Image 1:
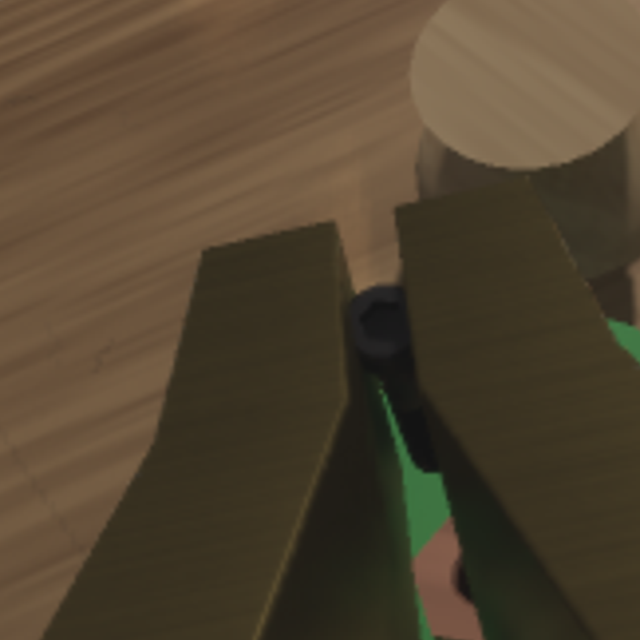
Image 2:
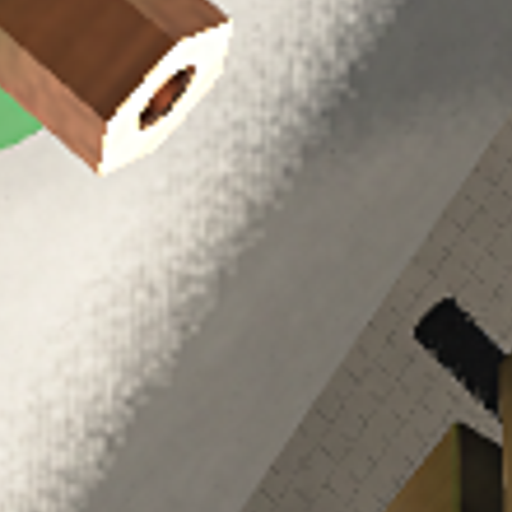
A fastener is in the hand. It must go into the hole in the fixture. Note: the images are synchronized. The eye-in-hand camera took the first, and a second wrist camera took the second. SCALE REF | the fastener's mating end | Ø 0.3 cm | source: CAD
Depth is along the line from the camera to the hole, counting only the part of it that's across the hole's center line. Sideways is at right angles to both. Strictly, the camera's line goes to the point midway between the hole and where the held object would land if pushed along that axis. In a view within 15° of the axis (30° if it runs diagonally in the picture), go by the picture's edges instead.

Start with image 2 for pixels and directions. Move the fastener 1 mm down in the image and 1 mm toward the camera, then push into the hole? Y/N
No. Swing the fastener's tail end 3.9 degrees up in the image and 4.8 degrees away from the camera, pivoting on its leading end. Then make that move, and slide it straight in.
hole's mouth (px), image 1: (480, 576)
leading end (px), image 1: (432, 451)
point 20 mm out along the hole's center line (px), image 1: (430, 452)
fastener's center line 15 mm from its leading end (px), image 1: (398, 362)
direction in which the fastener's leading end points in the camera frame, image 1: [0.20, 0.60, 0.77]
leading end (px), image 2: (431, 316)
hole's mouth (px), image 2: (166, 97)
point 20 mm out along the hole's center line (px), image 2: (454, 351)
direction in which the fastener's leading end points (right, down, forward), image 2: [-0.70, -0.63, 0.35]
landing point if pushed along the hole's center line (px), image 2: (177, 93)
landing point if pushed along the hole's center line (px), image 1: (476, 561)
